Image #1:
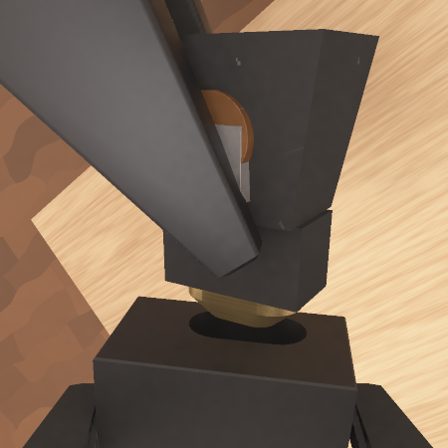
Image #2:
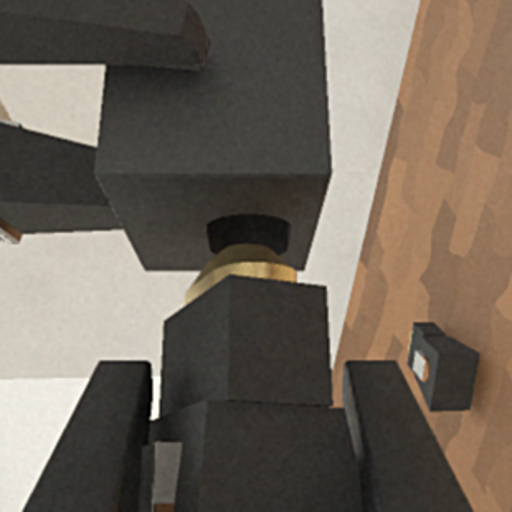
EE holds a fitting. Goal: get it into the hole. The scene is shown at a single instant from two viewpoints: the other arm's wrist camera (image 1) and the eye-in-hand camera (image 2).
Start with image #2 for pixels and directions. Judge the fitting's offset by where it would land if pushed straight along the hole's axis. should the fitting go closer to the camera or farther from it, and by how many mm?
farther from the camera, 1 mm

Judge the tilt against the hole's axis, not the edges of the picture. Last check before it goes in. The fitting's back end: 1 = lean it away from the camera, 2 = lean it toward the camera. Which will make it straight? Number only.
1

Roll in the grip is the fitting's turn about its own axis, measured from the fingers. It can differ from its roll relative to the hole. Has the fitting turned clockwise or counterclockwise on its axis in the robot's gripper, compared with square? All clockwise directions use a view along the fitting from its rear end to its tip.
clockwise

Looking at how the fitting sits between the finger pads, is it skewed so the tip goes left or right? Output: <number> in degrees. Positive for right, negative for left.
0

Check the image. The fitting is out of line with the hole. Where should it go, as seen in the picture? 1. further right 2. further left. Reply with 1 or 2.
1

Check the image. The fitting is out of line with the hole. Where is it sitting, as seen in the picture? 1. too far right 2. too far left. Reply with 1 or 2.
2

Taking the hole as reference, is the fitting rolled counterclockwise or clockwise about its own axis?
clockwise

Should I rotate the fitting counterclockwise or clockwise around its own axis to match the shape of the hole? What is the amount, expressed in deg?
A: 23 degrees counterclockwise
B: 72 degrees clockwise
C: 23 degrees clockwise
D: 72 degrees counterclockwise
A
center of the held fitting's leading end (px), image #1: (243, 315)
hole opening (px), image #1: (247, 326)
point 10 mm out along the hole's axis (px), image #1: (250, 280)
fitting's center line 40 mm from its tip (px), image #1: (248, 99)
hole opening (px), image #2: (248, 239)
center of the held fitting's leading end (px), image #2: (238, 258)
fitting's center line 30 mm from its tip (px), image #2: (236, 488)
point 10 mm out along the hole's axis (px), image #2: (248, 307)
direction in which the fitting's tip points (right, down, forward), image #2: [0.00, -0.88, 0.48]
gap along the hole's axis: 3 mm
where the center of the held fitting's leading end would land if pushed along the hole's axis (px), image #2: (238, 237)
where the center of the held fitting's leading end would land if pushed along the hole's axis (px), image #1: (242, 329)

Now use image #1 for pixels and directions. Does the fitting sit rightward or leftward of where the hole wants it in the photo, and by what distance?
Leftward, 1 mm

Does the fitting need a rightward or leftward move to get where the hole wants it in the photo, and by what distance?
Rightward, 1 mm
